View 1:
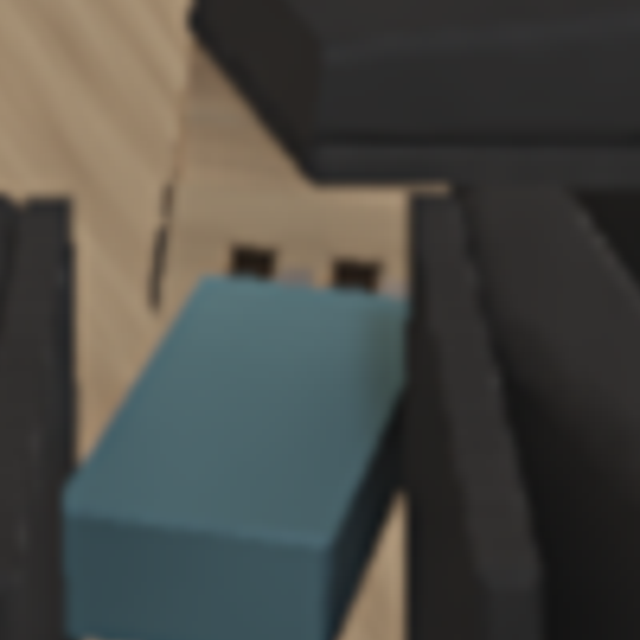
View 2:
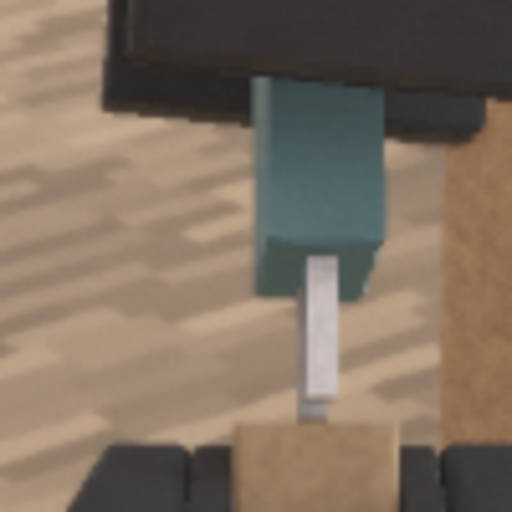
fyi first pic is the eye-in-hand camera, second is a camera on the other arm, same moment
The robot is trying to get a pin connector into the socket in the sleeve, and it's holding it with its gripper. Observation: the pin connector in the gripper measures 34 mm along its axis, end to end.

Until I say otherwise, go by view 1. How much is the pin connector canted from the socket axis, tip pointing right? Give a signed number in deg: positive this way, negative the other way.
11.0
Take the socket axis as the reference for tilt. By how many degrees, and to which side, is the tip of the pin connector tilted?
11.0° to the right
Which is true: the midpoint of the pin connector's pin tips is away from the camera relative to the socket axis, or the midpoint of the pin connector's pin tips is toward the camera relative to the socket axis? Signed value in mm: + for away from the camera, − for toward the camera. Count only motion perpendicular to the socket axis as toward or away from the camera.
0.3
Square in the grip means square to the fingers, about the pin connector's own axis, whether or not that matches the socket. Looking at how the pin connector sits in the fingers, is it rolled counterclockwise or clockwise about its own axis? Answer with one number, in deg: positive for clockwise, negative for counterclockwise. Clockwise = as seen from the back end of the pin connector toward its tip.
2.8
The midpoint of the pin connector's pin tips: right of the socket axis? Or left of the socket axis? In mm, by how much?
Right, 2.2 mm
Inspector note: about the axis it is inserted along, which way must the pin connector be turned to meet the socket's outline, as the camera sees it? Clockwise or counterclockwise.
clockwise
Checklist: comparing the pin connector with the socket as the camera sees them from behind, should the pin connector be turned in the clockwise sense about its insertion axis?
Yes
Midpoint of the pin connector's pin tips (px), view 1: x=348, y=289
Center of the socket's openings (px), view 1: x=302, y=278
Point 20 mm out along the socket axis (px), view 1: x=300, y=455
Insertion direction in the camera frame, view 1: [0.02, -0.38, 0.93]
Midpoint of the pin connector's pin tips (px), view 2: x=316, y=410
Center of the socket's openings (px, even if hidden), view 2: x=315, y=427
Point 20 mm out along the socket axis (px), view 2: x=315, y=54
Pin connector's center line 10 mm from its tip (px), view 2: x=316, y=228
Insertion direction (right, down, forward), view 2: [0.00, 1.00, 0.00]
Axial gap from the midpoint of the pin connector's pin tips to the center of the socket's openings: 0.8 mm
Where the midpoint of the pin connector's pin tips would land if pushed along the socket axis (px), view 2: x=316, y=425
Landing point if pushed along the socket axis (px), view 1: x=347, y=282
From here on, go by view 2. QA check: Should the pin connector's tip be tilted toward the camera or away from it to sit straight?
The tip should be tilted 11.1° away from the camera.
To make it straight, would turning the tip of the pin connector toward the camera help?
No
